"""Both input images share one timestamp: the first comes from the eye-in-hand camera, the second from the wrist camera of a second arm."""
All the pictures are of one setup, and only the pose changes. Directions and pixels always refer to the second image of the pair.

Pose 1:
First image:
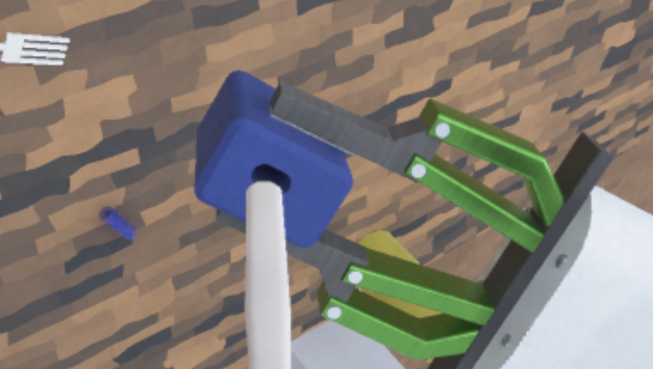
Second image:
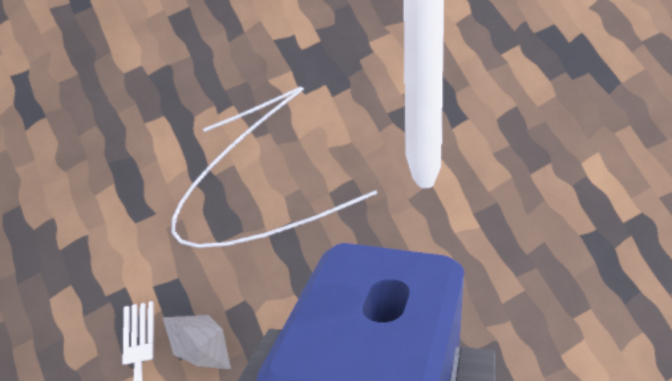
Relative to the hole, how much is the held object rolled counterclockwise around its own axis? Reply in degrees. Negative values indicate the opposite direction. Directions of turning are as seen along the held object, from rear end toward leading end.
31

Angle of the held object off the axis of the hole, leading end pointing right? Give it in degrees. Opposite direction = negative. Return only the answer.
1

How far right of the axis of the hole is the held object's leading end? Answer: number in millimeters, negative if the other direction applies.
6.3

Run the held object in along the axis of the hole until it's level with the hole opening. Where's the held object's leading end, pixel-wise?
(420, 281)

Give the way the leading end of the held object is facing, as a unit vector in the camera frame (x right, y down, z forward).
[-0.04, 0.87, 0.49]

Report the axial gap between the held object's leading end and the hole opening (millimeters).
22.1

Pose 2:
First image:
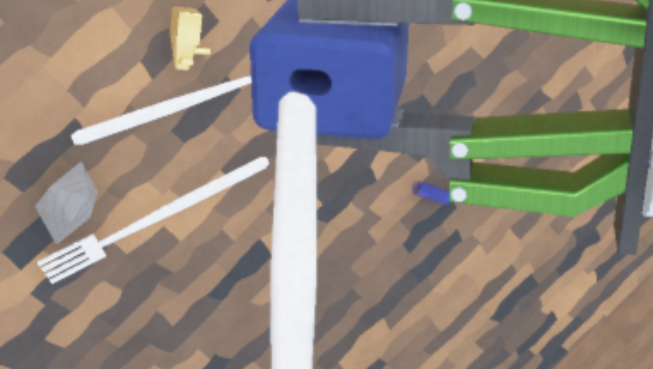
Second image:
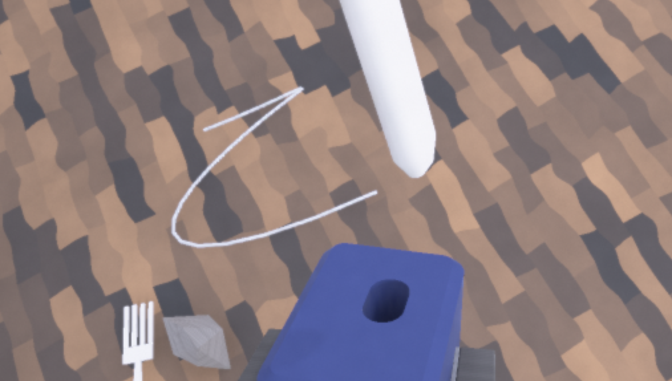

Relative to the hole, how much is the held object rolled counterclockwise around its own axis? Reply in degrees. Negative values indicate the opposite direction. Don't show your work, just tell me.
-18

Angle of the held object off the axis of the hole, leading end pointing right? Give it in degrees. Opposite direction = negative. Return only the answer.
14

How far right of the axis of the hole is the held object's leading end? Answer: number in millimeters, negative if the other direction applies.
5.7

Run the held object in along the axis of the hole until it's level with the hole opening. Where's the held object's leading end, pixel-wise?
(418, 314)

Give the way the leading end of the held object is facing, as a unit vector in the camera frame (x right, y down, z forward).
[0.18, 0.75, 0.64]

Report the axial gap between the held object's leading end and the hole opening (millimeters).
30.1

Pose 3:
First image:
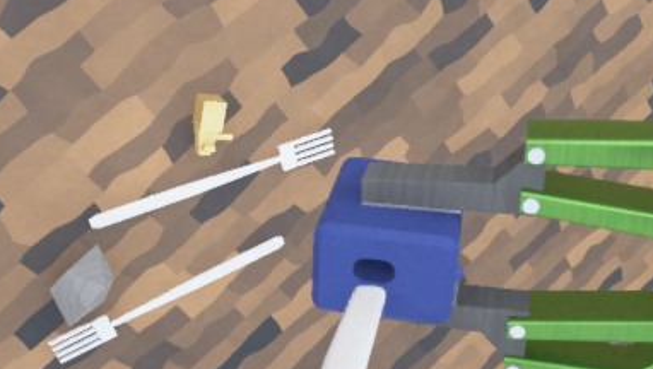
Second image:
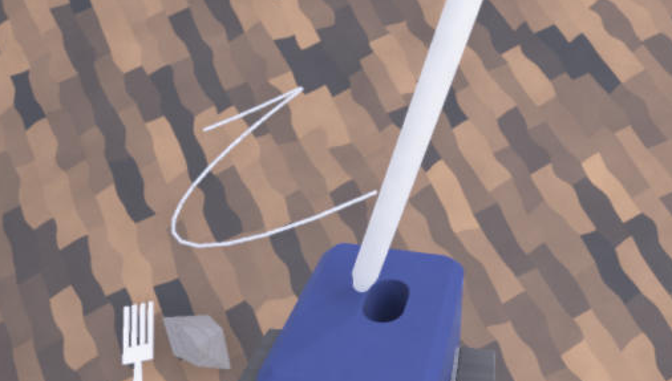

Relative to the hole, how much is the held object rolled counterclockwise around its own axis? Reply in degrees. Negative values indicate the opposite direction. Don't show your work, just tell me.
2

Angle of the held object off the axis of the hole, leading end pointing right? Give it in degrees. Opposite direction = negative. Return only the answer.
-16

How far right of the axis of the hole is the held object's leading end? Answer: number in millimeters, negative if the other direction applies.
-4.2

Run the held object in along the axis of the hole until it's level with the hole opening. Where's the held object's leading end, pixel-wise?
(363, 296)

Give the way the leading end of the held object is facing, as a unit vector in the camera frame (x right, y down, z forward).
[-0.34, 0.77, 0.54]

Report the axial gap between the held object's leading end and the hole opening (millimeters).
3.5

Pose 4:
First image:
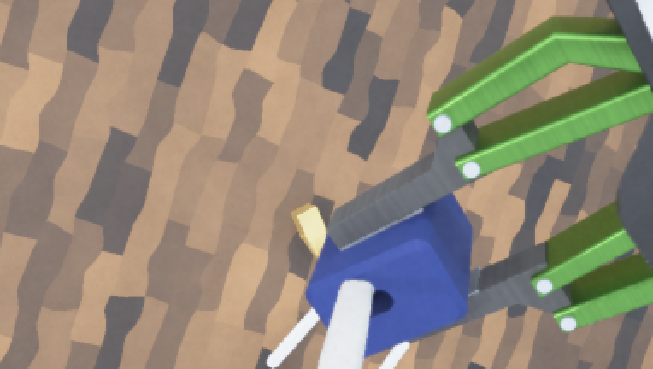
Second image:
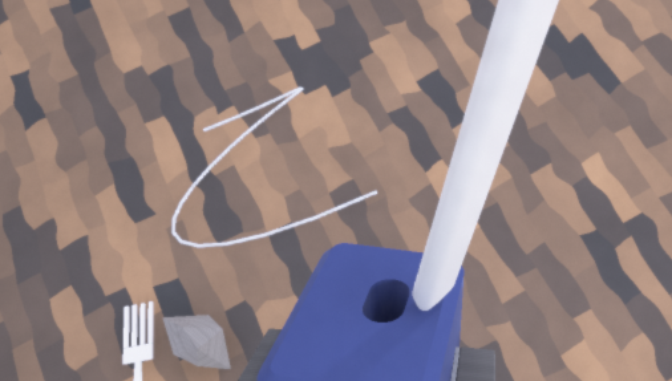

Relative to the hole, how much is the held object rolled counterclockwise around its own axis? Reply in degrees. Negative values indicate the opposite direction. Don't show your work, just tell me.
-32

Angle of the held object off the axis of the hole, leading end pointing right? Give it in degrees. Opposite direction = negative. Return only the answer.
-9

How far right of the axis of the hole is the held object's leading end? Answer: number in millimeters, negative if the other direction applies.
7.7

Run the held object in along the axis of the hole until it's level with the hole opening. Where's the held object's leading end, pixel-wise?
(429, 304)

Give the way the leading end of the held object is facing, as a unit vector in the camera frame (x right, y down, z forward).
[-0.23, 0.68, 0.70]

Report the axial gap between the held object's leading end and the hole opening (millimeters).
0.9
